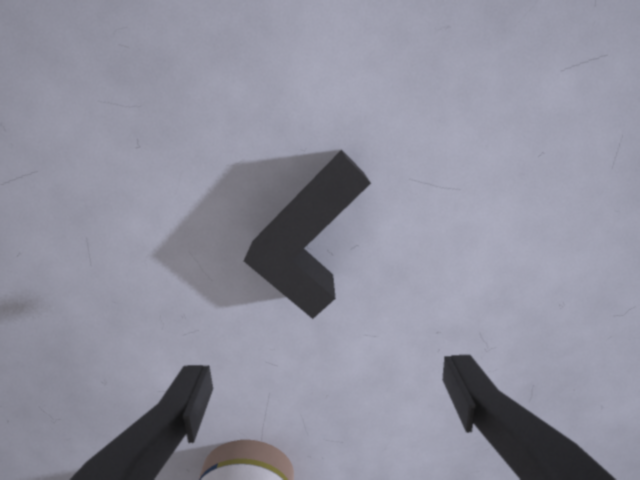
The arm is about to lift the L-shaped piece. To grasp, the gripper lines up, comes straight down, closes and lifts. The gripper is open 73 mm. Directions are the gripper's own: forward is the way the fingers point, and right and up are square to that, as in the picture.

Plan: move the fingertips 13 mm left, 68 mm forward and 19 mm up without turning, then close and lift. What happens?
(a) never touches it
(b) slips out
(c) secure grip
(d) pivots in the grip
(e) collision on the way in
a

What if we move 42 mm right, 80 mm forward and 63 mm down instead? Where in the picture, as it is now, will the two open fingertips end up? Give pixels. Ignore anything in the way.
(337, 367) and (465, 362)

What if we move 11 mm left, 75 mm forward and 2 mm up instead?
(227, 272) and (373, 266)

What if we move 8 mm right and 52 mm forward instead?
(259, 296) and (423, 289)

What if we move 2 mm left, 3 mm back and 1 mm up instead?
(201, 382) and (438, 373)

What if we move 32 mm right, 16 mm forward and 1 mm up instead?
(314, 338) and (520, 330)

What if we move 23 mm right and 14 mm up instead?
(280, 336) and (521, 326)

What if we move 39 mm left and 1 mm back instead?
(88, 383) and (320, 374)
